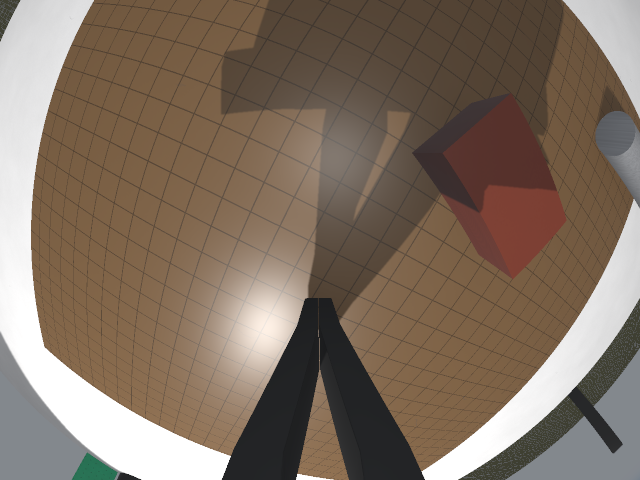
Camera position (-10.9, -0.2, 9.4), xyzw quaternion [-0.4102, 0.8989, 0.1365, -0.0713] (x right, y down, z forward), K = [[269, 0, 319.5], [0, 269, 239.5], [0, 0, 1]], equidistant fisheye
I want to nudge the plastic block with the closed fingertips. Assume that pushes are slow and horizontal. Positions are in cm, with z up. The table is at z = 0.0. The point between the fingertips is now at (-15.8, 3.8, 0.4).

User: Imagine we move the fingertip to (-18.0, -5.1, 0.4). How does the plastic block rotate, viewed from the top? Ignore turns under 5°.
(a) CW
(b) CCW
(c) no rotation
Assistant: b

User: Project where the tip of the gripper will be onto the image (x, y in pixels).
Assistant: (512, 223)

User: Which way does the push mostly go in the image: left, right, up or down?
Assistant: right

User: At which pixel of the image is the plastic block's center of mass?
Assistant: (497, 185)
